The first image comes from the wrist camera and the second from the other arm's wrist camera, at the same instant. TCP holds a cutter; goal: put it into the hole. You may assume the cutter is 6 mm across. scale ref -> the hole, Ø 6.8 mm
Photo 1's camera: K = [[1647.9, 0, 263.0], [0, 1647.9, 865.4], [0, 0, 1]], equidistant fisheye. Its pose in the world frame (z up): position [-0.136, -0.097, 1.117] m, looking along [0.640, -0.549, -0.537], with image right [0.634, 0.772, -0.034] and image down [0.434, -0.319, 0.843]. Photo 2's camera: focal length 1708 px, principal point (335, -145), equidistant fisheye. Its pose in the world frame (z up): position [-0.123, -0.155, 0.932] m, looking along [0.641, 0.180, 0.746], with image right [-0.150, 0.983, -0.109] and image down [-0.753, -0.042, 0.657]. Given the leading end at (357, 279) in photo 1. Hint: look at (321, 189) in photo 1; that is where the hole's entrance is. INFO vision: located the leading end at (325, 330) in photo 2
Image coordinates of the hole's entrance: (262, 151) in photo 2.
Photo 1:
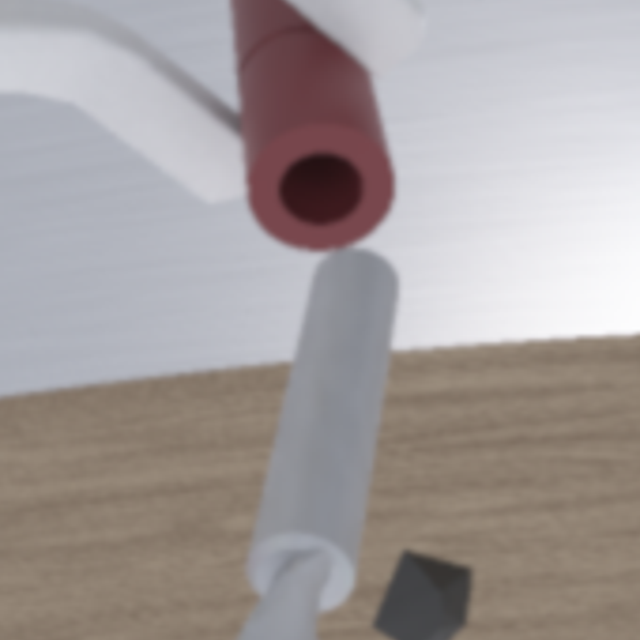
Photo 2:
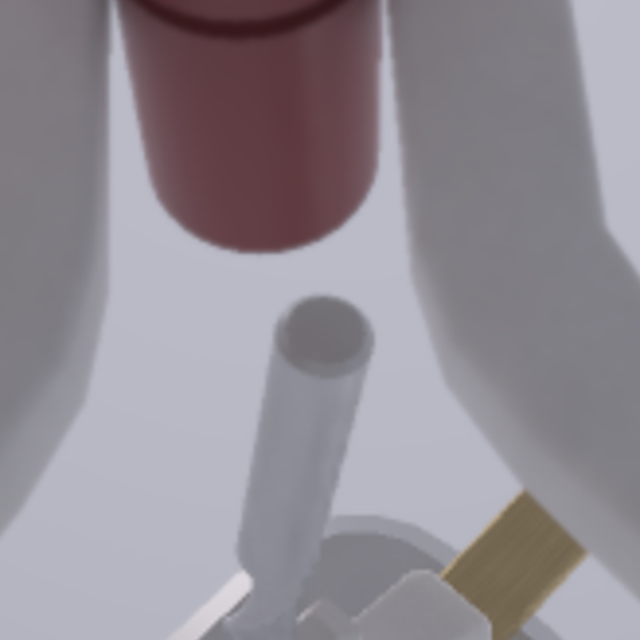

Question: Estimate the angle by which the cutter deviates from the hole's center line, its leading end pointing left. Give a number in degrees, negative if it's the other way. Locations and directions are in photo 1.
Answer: -11
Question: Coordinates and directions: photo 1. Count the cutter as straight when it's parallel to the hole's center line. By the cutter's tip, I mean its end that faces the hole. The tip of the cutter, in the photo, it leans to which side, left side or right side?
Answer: right
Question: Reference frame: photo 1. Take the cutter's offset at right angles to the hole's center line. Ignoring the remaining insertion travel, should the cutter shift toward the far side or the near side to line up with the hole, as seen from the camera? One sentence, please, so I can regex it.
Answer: It should shift toward the far side.
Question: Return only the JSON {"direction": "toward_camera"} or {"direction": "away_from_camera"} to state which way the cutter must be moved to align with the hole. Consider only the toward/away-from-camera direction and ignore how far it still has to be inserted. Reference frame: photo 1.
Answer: {"direction": "away_from_camera"}
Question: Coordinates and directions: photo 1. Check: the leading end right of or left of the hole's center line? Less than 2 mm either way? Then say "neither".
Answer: neither
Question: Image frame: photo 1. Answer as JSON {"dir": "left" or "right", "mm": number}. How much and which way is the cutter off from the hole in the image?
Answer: {"dir": "right", "mm": 1.5}
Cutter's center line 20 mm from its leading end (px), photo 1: (323, 454)
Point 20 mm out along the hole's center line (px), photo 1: (343, 326)
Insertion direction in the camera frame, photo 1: [-0.05, -0.79, 0.61]
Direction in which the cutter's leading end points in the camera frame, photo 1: [0.14, -0.79, 0.60]
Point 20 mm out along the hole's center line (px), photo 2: (277, 320)
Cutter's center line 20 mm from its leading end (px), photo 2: (291, 484)
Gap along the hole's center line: 18.7 mm
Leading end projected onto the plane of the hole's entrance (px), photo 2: (320, 173)
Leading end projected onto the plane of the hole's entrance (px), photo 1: (335, 155)
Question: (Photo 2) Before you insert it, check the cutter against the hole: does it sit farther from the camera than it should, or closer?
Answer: Closer
